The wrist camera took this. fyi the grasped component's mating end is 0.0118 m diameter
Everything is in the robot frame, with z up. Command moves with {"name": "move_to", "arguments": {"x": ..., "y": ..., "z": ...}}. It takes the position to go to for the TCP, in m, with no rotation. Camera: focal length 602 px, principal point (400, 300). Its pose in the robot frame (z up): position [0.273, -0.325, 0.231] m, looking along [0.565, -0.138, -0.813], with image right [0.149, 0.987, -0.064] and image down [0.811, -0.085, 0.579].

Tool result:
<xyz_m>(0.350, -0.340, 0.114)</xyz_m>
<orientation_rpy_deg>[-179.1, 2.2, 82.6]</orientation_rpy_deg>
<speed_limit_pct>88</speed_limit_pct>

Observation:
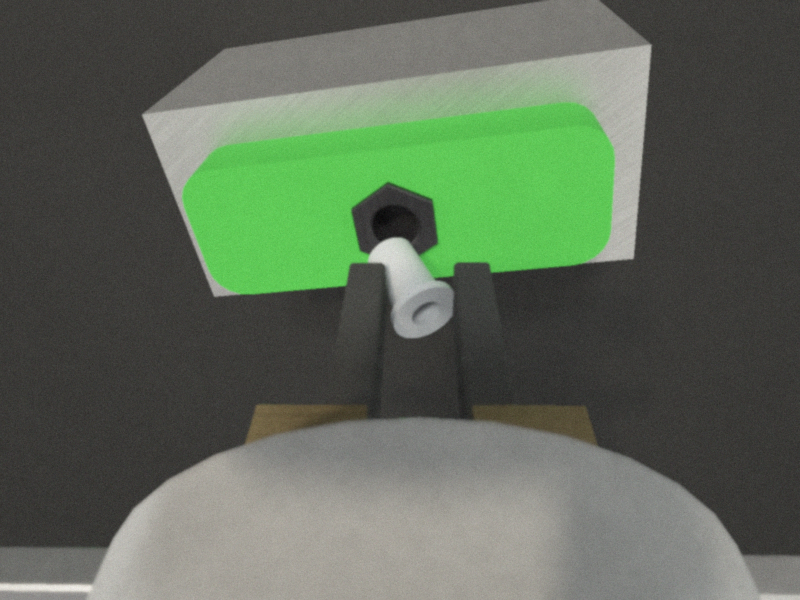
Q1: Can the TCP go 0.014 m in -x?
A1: {"name": "move_to", "arguments": {"x": 0.336, "y": -0.340, "z": 0.114}}
